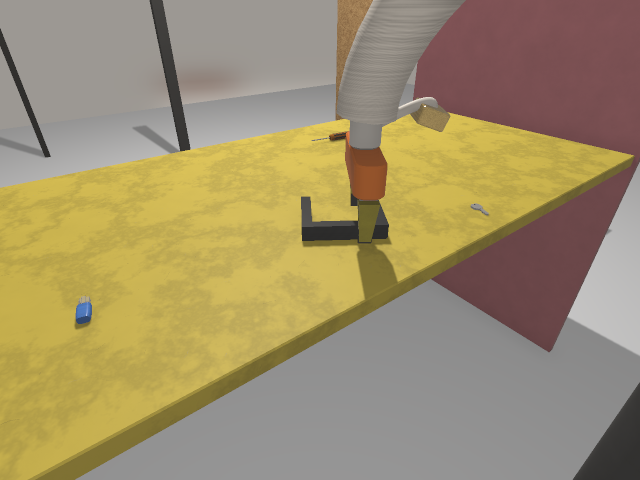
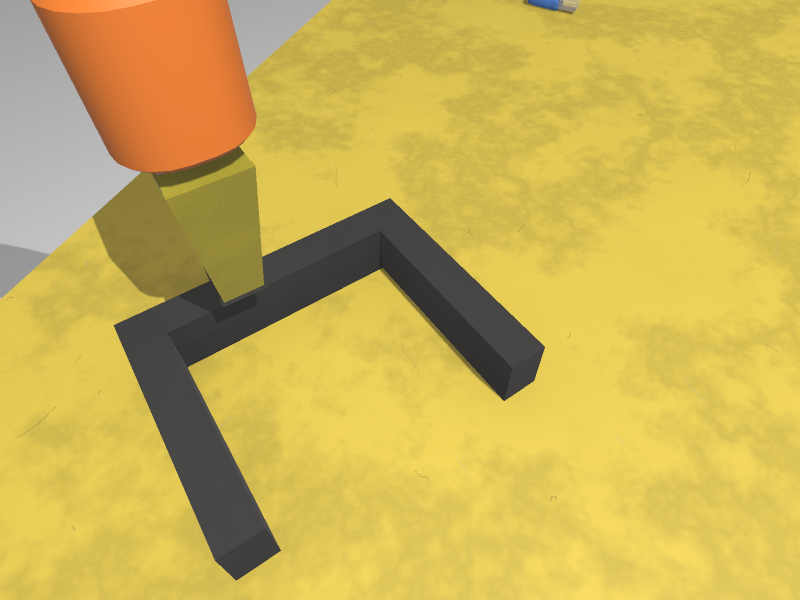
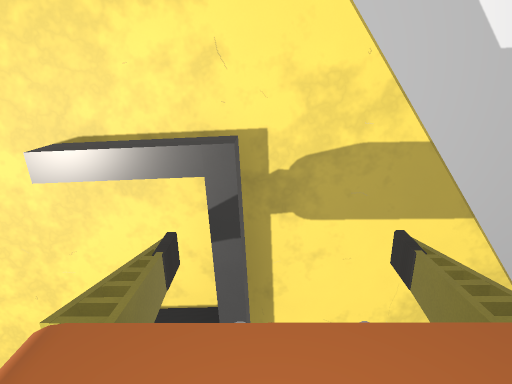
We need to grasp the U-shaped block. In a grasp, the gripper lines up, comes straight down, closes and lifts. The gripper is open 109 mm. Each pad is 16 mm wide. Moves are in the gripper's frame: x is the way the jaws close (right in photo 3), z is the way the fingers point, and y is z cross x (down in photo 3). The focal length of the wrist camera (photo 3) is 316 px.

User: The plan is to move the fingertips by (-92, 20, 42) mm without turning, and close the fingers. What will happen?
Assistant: A finger hits the U-shaped block on the way in.

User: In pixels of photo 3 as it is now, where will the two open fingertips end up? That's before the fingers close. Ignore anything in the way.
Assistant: (60, 244) and (222, 243)
